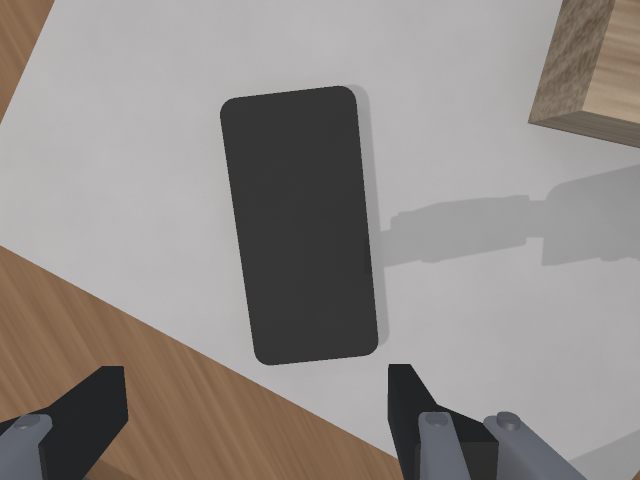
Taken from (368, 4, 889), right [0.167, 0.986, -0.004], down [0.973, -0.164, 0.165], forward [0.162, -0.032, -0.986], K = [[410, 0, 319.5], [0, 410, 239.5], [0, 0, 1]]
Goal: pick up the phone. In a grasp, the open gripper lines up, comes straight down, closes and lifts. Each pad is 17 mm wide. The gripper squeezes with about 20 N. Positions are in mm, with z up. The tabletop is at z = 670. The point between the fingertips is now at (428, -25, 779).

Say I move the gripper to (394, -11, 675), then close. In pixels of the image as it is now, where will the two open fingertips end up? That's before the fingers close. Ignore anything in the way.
(229, 225) and (374, 223)

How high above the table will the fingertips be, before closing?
5 mm

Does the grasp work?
Yes
